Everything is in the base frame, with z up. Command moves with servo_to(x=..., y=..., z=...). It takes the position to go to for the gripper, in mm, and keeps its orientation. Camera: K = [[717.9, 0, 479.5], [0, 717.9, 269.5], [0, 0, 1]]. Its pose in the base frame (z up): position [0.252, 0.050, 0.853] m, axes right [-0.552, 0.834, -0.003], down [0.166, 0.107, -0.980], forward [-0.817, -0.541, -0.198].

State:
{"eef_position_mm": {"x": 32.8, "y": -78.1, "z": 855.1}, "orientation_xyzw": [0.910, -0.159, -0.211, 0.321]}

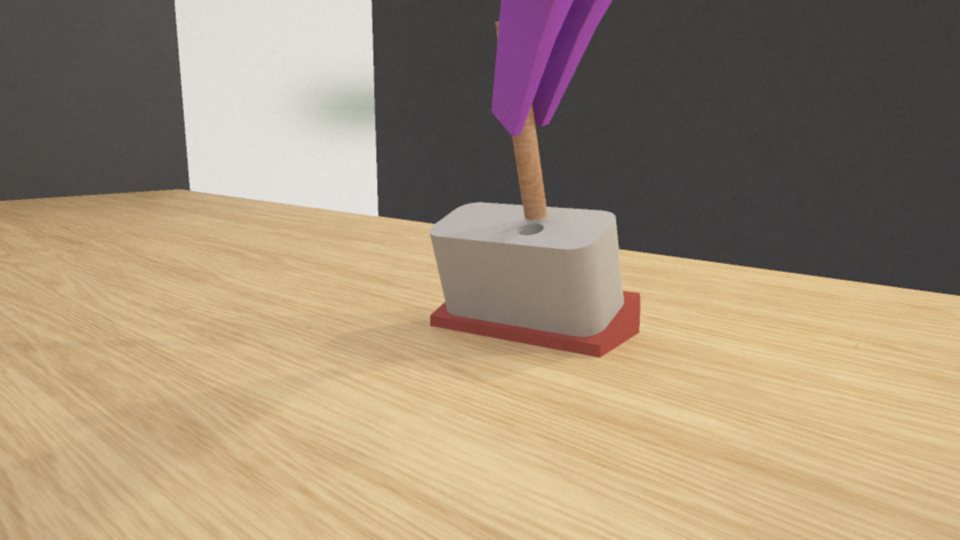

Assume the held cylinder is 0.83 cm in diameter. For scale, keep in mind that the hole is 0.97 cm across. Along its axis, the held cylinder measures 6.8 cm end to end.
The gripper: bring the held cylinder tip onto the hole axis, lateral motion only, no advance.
servo_to(x=39.6, y=-76.8, z=852.9)
